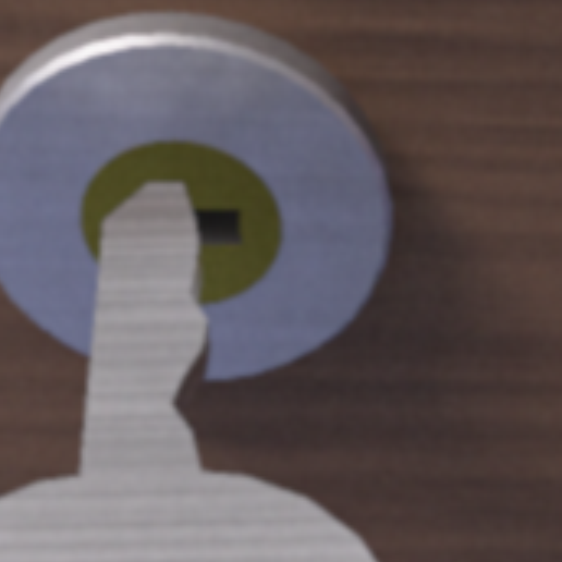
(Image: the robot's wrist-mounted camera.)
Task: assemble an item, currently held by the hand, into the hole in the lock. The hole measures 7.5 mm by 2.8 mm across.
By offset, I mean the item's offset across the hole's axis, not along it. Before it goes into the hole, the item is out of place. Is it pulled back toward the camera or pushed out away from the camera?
Pulled back
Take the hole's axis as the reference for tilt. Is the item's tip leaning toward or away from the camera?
It's leaning toward the camera.
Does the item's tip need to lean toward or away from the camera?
It needs to lean away from the camera.
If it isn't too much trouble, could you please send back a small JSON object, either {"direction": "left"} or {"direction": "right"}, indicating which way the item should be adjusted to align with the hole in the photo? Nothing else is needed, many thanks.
{"direction": "right"}
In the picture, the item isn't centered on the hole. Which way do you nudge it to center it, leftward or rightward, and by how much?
Rightward, 1 mm
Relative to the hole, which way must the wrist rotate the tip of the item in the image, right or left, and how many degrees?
Right, 2 degrees
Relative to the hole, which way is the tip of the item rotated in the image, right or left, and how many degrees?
Left, 2 degrees
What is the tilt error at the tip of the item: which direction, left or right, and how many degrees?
Left, 2°
